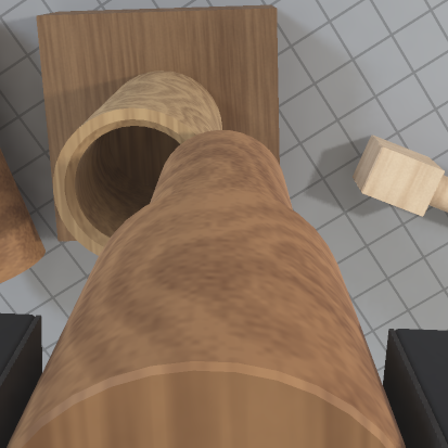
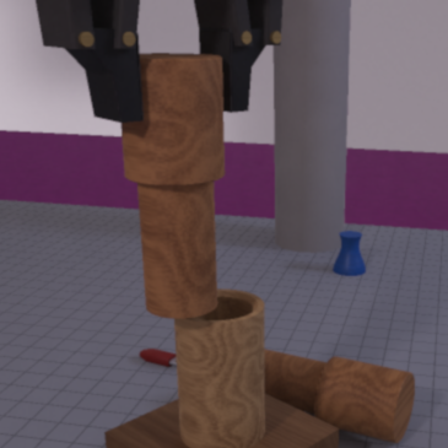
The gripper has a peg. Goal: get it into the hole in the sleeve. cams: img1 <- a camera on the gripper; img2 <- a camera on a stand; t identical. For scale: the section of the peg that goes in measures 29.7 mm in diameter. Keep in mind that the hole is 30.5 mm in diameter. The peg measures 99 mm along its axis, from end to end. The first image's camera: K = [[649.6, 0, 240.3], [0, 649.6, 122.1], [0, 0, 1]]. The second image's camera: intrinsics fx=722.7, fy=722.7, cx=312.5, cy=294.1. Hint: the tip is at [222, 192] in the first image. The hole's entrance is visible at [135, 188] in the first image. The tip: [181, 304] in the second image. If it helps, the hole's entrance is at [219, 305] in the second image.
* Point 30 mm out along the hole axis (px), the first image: [114, 236]
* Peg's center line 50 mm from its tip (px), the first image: [217, 293]
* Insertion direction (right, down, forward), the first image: [-0.01, -0.21, 0.98]
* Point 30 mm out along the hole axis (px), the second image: [217, 240]
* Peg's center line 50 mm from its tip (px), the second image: [176, 187]
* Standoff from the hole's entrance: 6.5 mm
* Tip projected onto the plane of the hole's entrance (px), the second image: [182, 318]
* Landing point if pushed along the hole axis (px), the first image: [222, 183]
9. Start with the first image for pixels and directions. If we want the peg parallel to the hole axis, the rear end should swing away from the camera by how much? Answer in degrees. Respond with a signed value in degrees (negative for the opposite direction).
0
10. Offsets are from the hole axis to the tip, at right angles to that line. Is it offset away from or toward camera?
Toward
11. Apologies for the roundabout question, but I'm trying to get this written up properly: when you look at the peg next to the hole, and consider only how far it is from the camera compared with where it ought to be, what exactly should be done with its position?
Move it farther from the camera
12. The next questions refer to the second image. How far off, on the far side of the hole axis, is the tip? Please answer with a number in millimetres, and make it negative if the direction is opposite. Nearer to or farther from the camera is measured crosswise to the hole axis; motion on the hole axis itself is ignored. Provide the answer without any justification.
-13.8
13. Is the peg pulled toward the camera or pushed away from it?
pulled
